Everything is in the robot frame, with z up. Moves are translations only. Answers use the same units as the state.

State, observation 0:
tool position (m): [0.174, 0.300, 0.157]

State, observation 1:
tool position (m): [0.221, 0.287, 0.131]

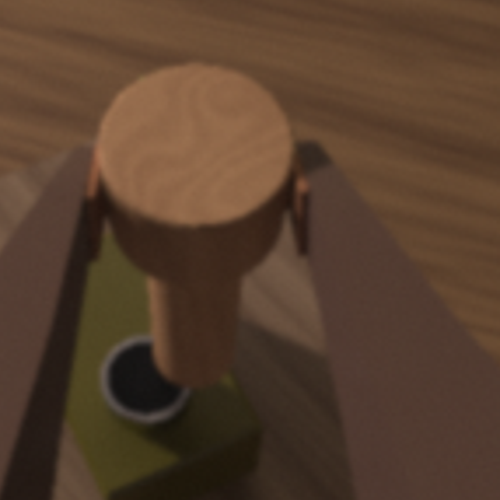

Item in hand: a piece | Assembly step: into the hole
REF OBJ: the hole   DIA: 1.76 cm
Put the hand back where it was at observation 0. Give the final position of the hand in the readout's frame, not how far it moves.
[0.174, 0.300, 0.157]

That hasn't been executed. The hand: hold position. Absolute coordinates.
[0.221, 0.287, 0.131]
